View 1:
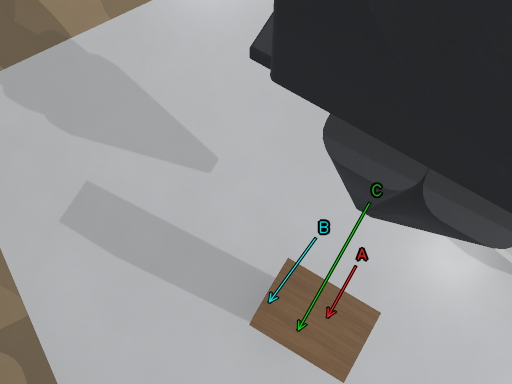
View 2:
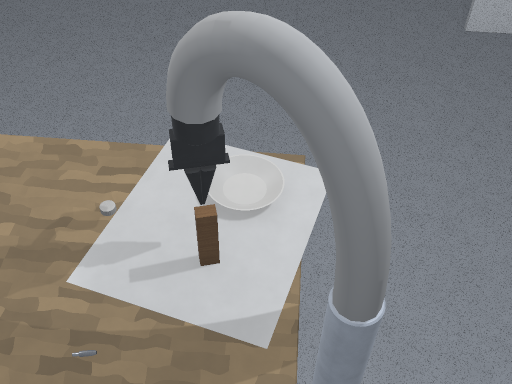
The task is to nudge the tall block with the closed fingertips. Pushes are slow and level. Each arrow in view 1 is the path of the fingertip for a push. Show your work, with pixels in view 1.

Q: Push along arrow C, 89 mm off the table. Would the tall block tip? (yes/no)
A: Center of mass: (300, 315)
Path: (369, 203) to (298, 329)
The push is 89 mm up, and the edge of the base is 12 mm past the center of mass.
Tipping takes table friction over about 0.1, and most tables have more.
Answer: yes
